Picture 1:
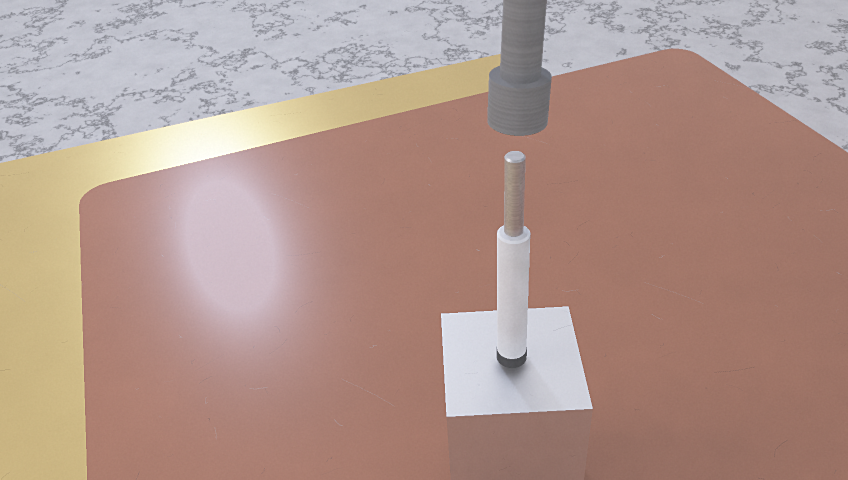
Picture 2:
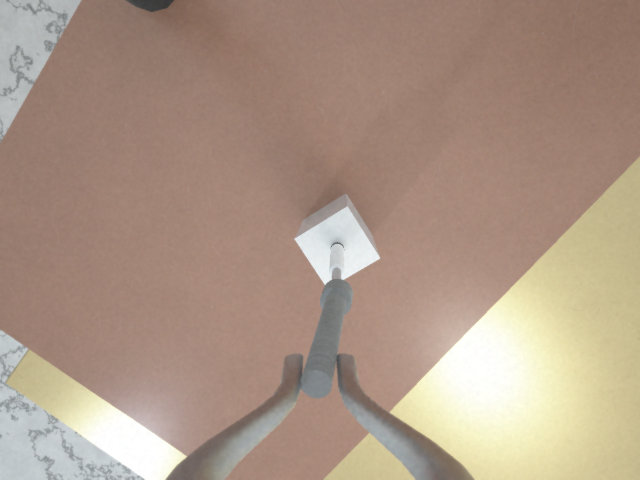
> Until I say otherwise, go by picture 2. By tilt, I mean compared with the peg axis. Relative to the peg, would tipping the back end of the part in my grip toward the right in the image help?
Yes
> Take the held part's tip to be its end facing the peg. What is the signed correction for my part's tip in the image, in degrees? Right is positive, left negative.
-5°
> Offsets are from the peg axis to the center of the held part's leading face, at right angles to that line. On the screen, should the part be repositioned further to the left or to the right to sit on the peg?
It should be repositioned further to the left.
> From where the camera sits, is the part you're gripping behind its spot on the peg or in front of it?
In front
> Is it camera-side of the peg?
Yes.
